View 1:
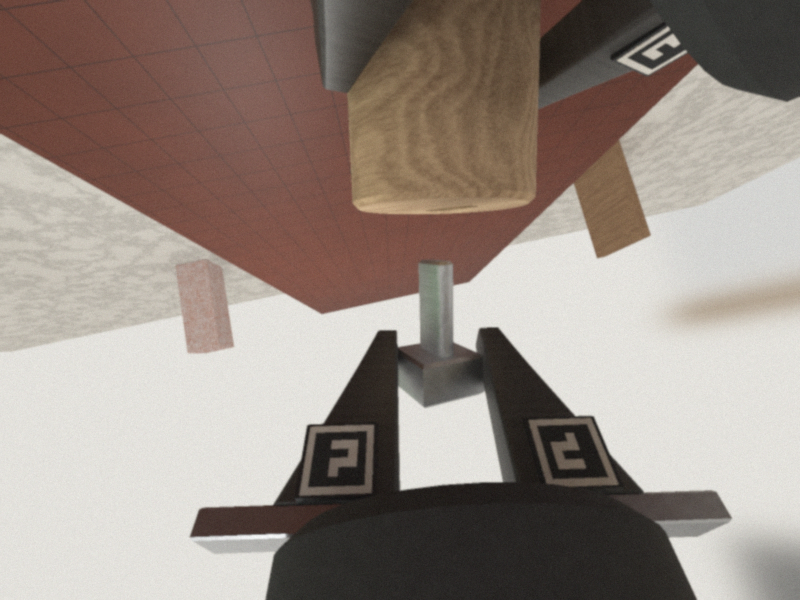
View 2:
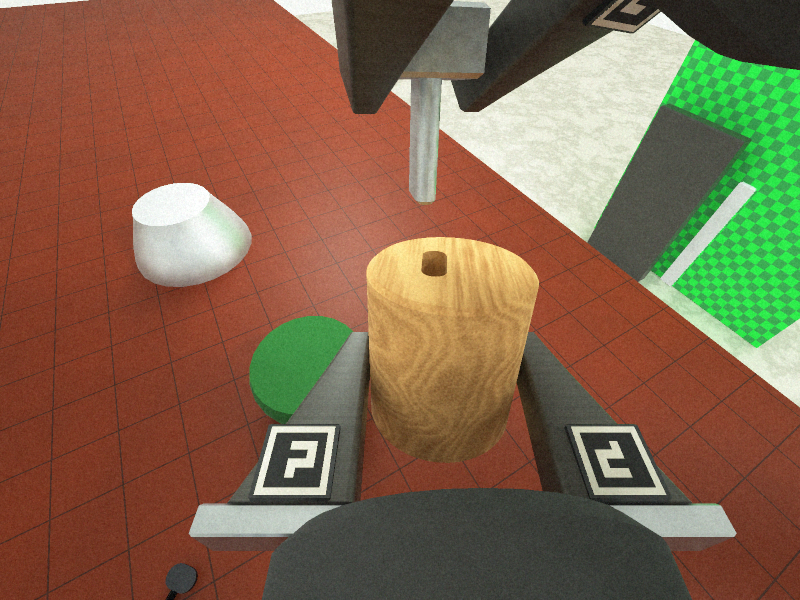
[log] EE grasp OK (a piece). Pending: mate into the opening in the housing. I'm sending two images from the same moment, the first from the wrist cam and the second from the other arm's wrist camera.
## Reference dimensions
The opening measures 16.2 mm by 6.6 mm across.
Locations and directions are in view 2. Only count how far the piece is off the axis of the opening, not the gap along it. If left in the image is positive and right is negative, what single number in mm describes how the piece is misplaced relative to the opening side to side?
+4.4 mm
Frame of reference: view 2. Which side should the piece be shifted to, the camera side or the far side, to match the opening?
The camera side, 10.9 mm.
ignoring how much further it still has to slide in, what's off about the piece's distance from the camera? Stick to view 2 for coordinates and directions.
it's too far
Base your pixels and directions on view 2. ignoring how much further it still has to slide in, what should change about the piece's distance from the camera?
make it closer
